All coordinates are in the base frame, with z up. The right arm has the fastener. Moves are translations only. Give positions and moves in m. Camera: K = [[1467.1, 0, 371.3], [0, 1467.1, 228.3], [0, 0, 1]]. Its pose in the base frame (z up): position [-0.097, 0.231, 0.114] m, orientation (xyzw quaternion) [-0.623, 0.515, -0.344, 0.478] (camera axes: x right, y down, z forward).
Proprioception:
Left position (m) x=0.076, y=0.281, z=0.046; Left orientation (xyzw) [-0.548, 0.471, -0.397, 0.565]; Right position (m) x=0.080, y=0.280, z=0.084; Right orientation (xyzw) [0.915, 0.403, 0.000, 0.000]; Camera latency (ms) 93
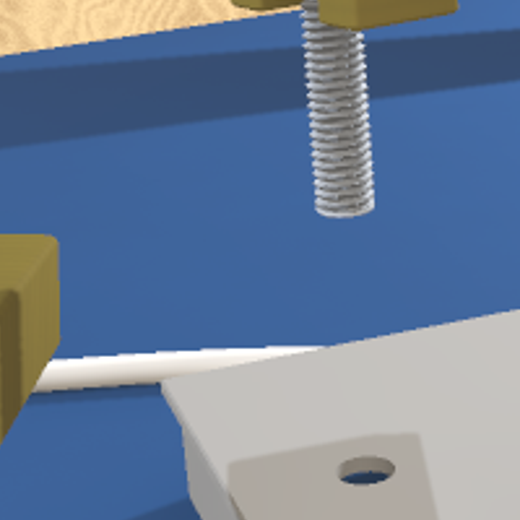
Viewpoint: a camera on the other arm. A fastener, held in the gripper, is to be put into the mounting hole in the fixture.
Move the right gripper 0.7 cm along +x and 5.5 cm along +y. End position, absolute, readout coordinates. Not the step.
x=0.087, y=0.335, z=0.084

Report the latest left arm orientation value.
[-0.548, 0.471, -0.397, 0.565]
